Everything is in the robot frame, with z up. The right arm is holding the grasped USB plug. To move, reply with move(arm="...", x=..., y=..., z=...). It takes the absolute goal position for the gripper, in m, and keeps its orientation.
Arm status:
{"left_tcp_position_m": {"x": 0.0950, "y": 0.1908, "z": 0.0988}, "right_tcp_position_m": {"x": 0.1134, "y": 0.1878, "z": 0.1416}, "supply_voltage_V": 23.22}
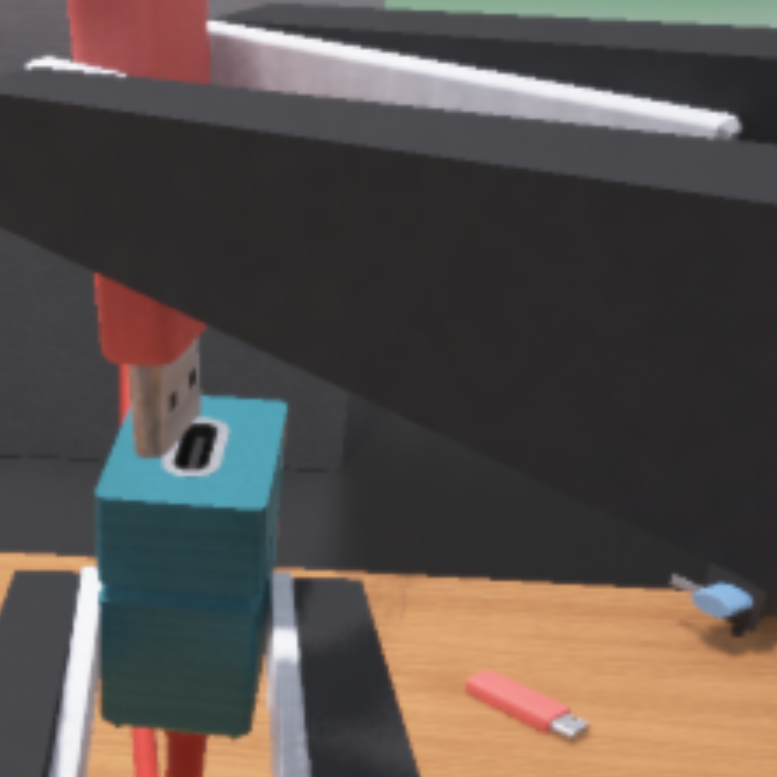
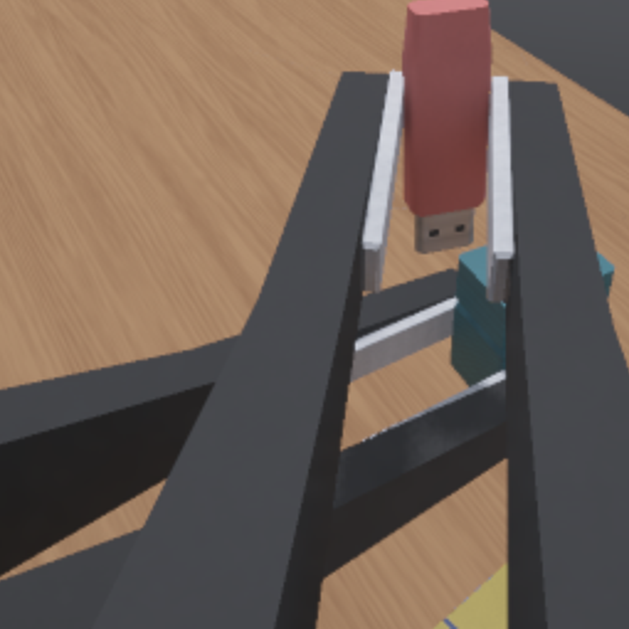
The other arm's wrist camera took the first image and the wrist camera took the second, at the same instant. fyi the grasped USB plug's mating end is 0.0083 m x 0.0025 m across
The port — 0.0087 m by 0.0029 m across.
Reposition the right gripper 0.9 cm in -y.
move(arm="right", x=0.1134, y=0.1788, z=0.1416)
